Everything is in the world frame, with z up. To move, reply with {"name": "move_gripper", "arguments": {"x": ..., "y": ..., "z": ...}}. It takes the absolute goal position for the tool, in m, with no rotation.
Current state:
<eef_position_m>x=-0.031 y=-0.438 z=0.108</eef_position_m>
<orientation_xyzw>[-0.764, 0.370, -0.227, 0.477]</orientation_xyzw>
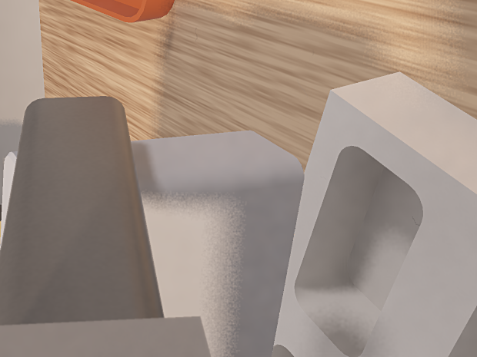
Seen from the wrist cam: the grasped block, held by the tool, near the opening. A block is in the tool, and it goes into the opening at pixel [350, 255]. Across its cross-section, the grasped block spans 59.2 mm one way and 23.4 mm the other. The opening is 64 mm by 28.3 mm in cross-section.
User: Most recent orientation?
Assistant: [-0.764, 0.370, -0.227, 0.477]
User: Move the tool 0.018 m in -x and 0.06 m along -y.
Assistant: {"name": "move_gripper", "arguments": {"x": -0.049, "y": -0.498, "z": 0.108}}
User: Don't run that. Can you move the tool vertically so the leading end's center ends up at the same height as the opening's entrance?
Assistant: {"name": "move_gripper", "arguments": {"x": -0.031, "y": -0.438, "z": 0.069}}
